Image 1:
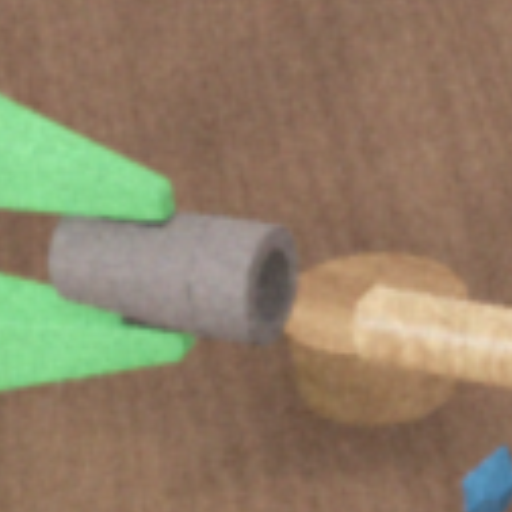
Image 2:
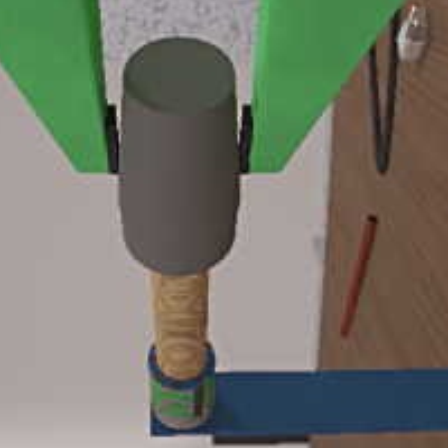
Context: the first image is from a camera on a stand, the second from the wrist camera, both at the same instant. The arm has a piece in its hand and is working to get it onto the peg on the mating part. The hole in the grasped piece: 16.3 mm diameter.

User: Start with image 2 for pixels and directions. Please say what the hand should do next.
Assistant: Shift the piece 0.8 cm away from the camera. Then slide it straight on.
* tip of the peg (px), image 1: (366, 323)
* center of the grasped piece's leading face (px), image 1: (272, 286)
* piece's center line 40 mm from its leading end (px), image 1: (110, 260)
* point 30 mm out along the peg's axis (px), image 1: (238, 300)
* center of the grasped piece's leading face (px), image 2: (179, 229)
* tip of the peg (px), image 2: (179, 261)
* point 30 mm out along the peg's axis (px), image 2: (177, 190)
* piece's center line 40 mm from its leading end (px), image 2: (179, 108)
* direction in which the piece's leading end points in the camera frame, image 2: [0.00, 0.49, 0.87]
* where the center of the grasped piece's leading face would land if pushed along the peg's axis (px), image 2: (180, 288)
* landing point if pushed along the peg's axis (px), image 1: (382, 305)
